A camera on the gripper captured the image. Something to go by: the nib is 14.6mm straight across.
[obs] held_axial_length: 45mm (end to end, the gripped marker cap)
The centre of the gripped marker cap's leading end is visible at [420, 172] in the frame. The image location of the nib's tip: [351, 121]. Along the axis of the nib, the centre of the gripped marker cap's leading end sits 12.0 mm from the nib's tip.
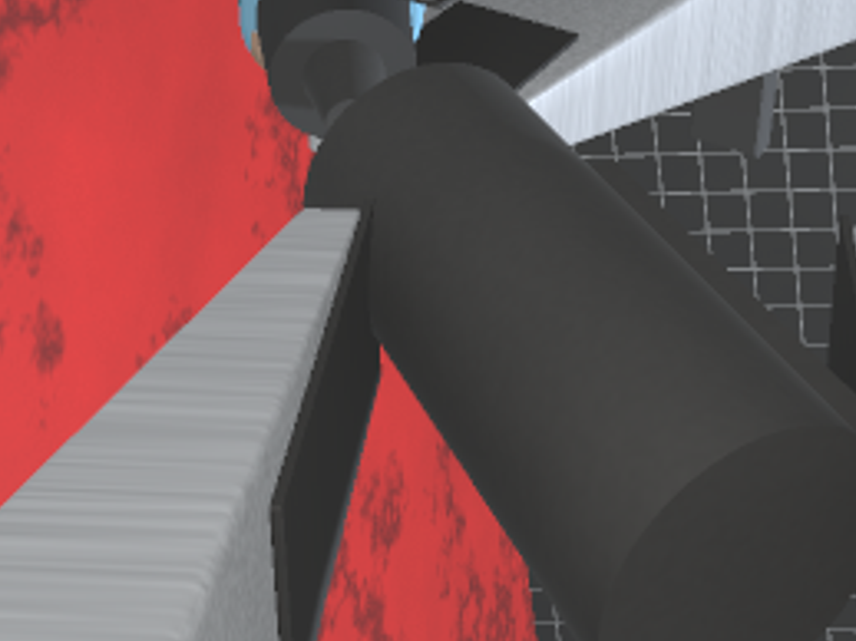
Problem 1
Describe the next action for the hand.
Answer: Tilt the gripped marker cap's rear end 16 deg left and 3 deg to the near side, pivoting on its leading end. Shift the gripped marker cap 4.5 mm left and 1.4 mm to the far side. Then guide it straight on.
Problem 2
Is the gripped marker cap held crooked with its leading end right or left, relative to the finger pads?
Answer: left
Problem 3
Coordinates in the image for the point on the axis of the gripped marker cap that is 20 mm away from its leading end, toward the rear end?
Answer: [540, 319]
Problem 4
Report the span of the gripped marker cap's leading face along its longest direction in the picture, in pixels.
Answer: 252 px
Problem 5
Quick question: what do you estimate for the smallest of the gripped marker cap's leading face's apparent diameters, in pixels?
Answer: 190 px
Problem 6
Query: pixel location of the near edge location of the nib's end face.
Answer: [347, 99]
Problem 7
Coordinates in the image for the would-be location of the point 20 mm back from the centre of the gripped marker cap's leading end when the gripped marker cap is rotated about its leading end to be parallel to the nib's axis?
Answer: [458, 333]
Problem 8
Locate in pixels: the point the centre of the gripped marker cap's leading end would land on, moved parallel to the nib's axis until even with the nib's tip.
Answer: [402, 96]
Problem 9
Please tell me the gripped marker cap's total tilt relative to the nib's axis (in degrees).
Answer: 17 deg
